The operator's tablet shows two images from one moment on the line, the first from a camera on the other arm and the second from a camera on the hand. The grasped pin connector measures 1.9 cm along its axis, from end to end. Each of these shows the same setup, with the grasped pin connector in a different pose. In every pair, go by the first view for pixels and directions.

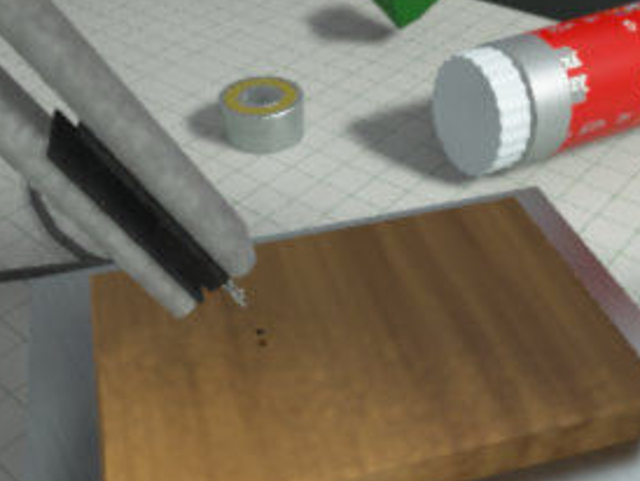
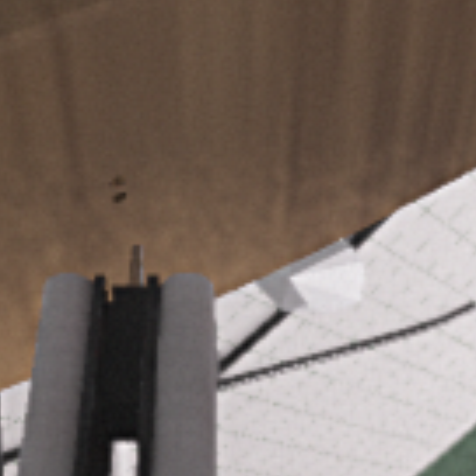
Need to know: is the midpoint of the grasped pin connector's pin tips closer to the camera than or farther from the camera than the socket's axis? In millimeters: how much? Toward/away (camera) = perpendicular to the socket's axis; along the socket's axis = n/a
0.0 mm
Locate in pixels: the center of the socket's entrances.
(261, 336)

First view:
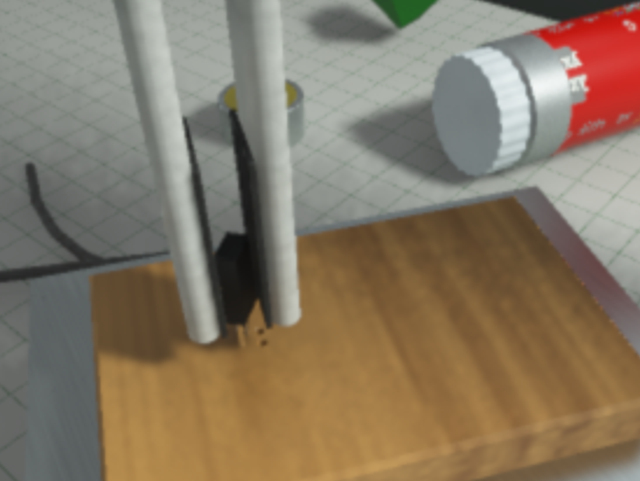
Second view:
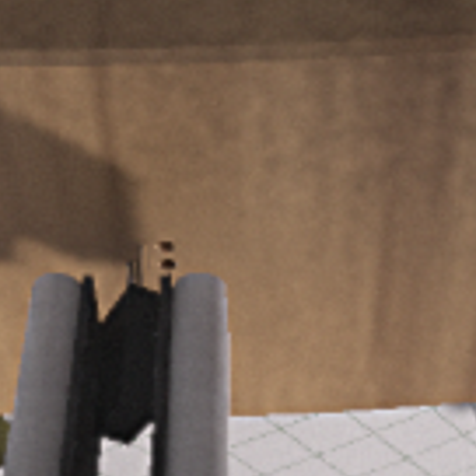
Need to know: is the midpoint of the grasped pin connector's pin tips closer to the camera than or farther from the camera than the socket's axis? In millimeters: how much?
Closer, 0.2 mm
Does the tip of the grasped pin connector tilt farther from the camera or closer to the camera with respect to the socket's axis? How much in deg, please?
0°
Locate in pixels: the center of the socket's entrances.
(261, 336)

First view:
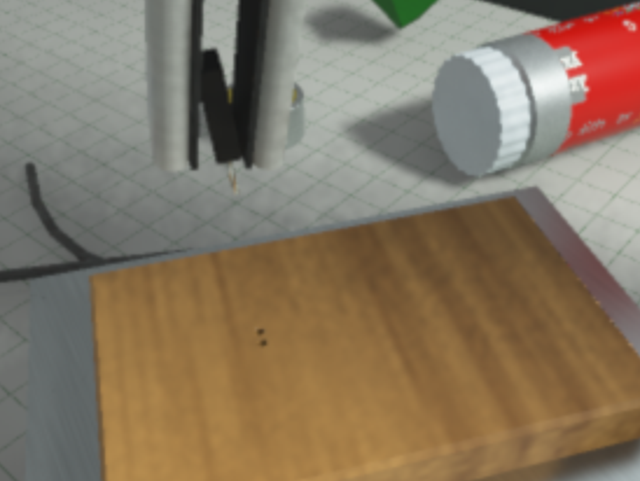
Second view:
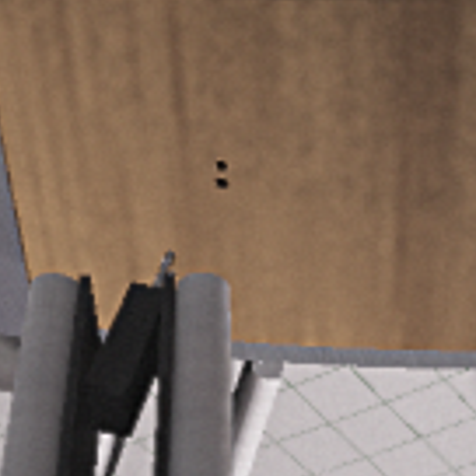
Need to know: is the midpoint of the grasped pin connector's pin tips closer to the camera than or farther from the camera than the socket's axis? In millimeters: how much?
Farther, 7.3 mm
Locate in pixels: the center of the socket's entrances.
(261, 336)
